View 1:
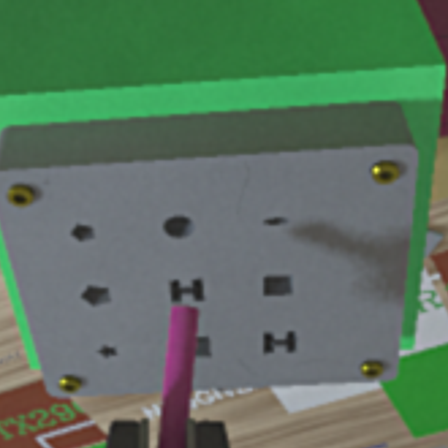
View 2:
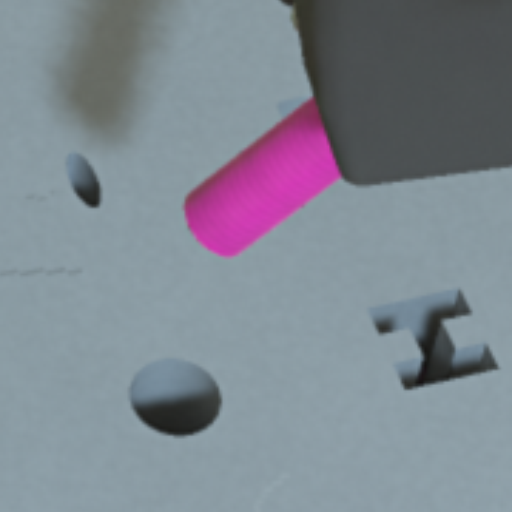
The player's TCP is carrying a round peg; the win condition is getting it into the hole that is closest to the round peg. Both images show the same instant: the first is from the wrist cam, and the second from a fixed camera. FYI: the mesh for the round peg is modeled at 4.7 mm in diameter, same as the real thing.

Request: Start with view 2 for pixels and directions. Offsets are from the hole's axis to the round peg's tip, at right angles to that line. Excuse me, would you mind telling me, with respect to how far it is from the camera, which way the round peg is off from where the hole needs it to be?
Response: Too far from the camera
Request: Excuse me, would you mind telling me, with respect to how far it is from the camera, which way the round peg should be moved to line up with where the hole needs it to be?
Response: Nearer the camera
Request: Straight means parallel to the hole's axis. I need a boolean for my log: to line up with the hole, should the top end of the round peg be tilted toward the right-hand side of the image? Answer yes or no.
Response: no
